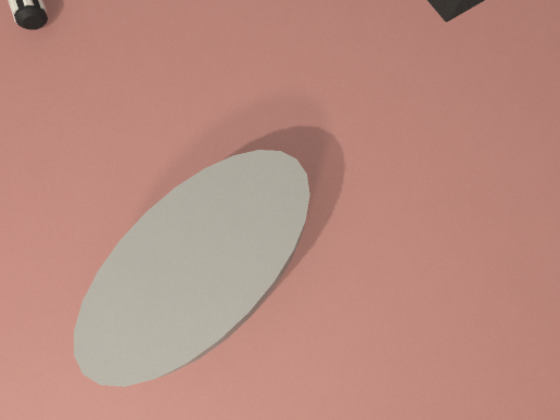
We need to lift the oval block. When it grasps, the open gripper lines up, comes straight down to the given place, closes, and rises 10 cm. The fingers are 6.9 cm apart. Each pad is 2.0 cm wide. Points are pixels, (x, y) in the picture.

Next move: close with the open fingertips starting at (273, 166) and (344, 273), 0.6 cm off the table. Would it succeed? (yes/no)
no
